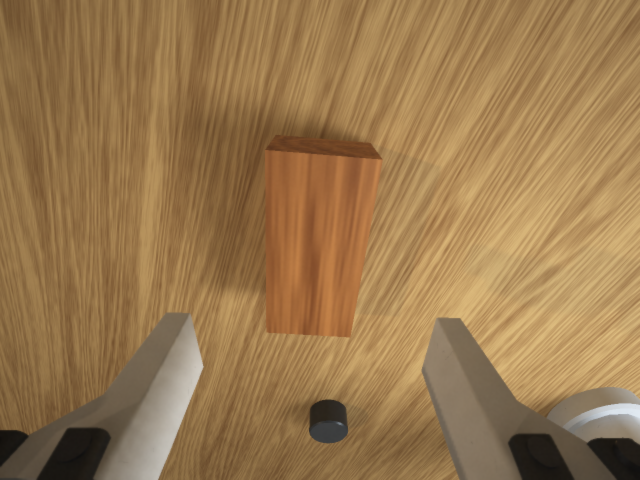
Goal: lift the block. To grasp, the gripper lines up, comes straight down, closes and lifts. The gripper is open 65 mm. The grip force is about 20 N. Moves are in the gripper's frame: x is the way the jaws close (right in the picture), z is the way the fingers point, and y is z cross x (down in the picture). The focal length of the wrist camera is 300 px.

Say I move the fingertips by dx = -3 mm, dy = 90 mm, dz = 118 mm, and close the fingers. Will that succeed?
Yes

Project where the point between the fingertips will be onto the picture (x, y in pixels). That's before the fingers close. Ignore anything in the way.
[310, 305]

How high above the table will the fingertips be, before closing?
12 mm

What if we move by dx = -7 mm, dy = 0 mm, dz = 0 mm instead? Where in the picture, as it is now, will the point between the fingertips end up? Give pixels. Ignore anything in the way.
[288, 343]

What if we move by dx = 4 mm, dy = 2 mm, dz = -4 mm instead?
[327, 362]
